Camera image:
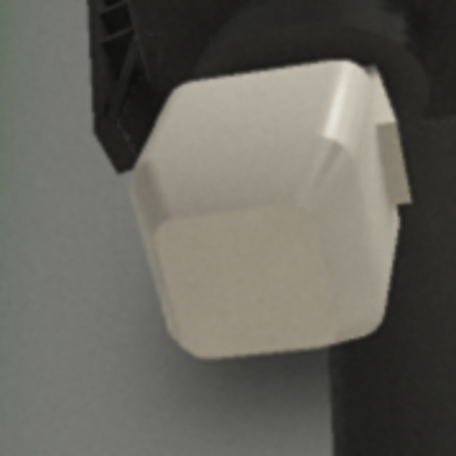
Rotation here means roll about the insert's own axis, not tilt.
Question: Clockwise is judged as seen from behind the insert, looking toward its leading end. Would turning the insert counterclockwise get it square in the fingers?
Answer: no
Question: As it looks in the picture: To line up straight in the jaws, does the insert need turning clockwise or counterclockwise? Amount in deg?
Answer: counterclockwise, 14 degrees
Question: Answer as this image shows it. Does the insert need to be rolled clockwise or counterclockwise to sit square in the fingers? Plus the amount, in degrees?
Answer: counterclockwise, 14 degrees
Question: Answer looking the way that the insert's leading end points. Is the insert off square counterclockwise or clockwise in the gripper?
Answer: counterclockwise
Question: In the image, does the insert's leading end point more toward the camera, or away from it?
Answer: toward
